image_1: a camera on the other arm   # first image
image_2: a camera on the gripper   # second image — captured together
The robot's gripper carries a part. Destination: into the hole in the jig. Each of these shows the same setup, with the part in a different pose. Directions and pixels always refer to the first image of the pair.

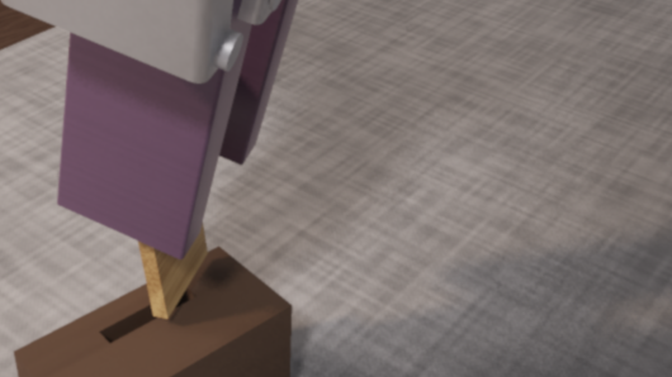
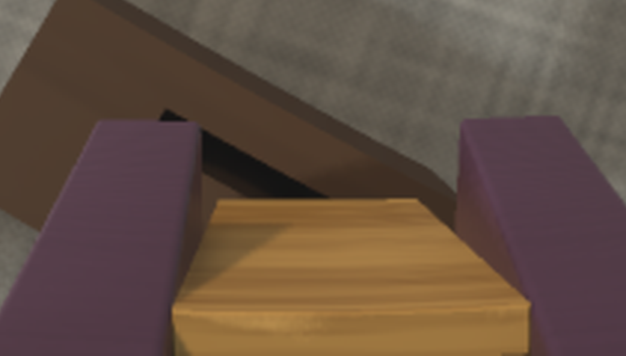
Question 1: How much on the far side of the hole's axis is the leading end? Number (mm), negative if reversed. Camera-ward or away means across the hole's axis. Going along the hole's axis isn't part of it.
4
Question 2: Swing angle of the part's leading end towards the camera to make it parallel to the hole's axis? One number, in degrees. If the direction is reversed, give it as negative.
1
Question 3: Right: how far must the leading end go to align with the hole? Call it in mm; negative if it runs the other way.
-6

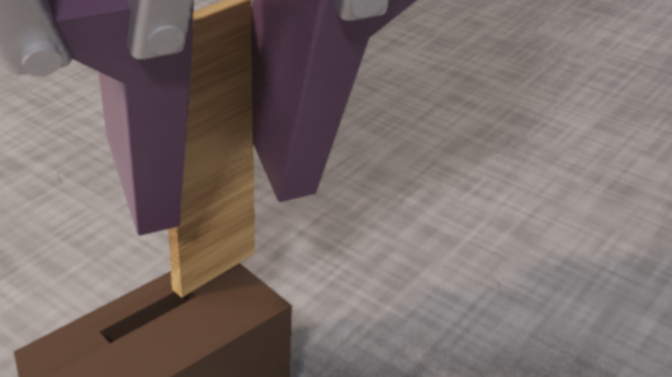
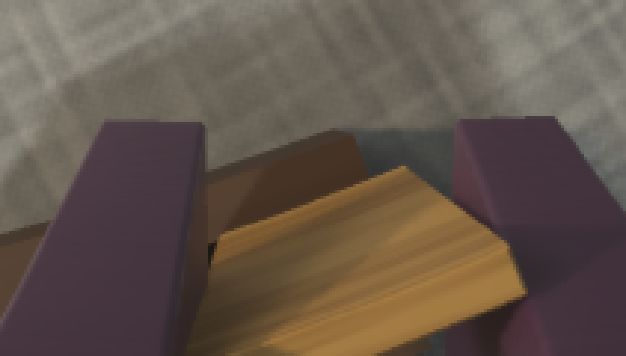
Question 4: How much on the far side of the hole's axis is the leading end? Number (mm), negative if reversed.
10
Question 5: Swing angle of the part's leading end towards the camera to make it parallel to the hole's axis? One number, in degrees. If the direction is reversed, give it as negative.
2
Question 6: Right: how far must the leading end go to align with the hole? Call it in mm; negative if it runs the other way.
-13

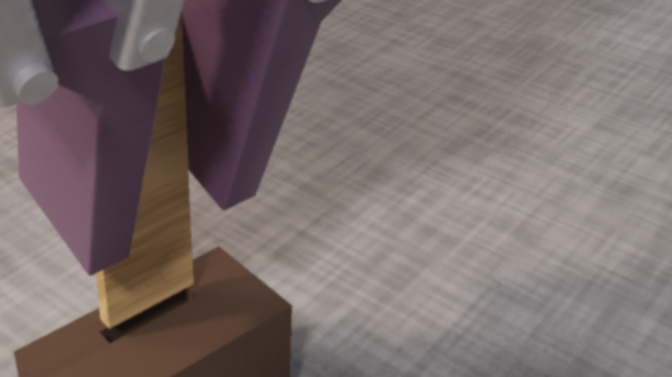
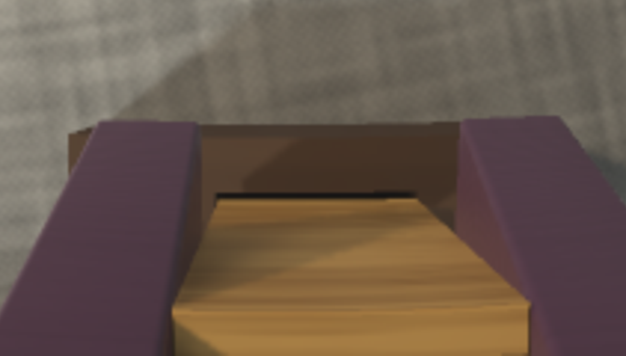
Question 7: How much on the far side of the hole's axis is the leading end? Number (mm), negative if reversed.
0
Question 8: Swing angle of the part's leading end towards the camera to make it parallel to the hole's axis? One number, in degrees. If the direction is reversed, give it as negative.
0
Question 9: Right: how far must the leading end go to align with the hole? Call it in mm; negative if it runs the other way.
0

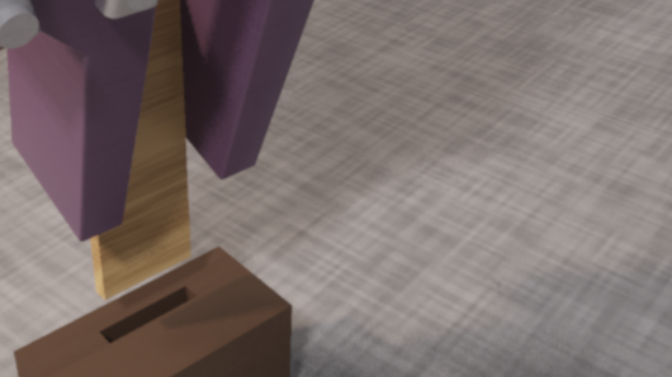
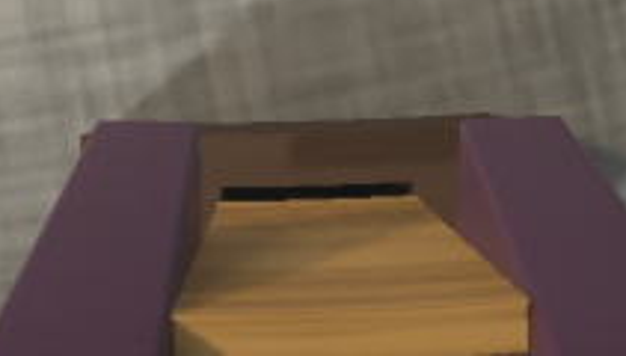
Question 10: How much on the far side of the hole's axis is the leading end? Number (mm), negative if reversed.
0
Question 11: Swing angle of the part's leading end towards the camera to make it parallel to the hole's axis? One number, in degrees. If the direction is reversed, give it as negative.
0
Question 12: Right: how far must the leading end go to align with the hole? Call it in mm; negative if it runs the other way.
0

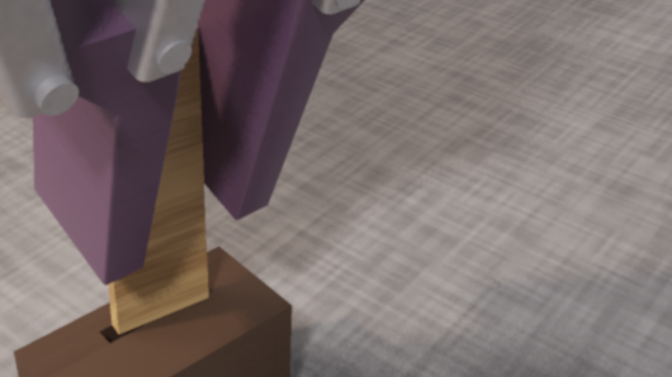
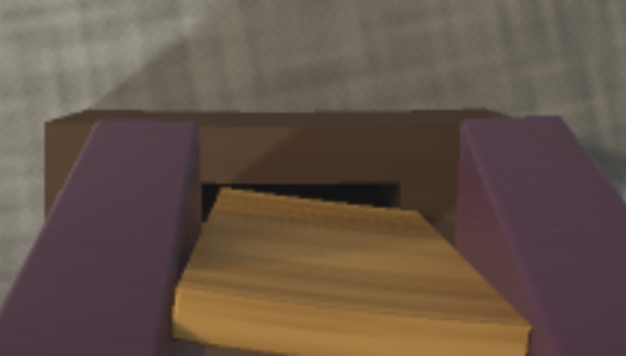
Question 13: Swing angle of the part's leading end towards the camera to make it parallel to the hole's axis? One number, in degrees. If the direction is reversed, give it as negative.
-1
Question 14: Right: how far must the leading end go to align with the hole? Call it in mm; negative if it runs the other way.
-2

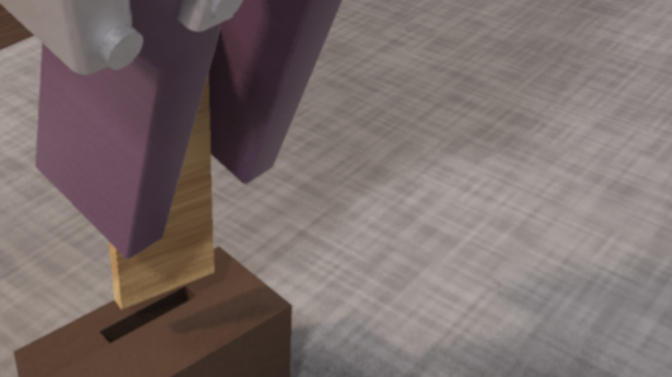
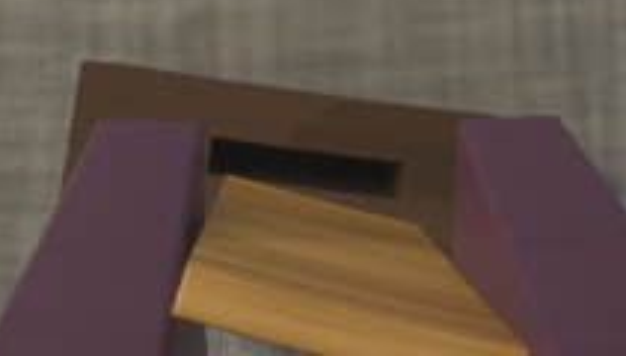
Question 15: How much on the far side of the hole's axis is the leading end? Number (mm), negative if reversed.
-2
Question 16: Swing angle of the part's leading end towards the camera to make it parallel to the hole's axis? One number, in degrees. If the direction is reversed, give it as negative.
0
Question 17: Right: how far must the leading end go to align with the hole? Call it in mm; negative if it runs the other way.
-3
